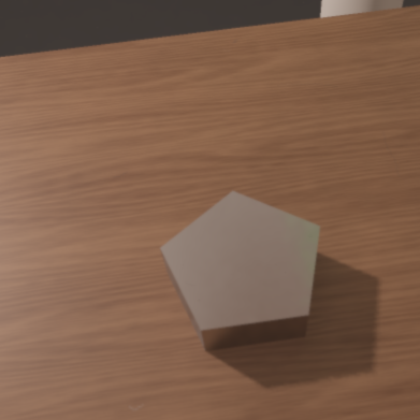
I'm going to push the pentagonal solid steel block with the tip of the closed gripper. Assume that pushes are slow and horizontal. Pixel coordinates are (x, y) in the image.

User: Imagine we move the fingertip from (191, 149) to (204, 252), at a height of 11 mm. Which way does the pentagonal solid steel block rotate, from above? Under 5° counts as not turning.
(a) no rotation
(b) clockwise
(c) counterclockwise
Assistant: c

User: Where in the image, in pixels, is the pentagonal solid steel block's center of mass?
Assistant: (245, 271)

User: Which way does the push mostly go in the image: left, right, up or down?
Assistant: down
